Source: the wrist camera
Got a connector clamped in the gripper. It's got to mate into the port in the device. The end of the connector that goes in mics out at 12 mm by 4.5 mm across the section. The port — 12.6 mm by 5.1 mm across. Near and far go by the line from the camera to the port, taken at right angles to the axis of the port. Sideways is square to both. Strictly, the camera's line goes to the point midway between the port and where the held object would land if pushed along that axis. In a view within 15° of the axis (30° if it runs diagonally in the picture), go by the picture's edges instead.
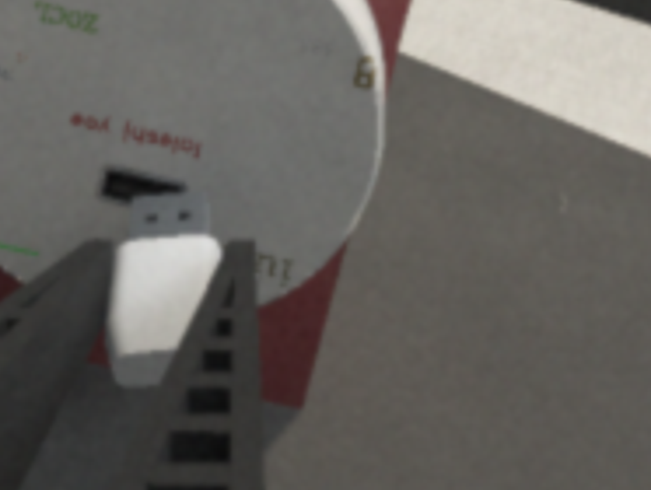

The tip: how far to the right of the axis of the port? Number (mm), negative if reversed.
5.2

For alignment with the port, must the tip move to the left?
Yes

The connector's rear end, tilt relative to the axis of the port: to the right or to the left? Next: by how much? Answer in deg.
Right, 11.4°

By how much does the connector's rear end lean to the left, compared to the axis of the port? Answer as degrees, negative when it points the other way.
-11.4

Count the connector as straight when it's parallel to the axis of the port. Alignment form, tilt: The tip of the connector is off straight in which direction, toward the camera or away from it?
The tip is off straight by 5.0° toward the camera.

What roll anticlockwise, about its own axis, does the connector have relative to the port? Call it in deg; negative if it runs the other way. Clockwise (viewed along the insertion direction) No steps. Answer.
13.8

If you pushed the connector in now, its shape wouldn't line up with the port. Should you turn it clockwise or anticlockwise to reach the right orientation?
Turn it clockwise.

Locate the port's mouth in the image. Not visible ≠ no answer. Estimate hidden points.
[141, 190]

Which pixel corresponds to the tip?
[170, 204]

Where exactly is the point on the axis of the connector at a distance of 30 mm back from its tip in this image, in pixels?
[162, 350]

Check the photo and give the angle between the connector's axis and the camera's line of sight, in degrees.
39.0°

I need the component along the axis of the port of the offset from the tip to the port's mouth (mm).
1.3 mm

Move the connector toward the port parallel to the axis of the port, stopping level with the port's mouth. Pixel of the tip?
[171, 200]

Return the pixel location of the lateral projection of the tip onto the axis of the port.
[139, 194]
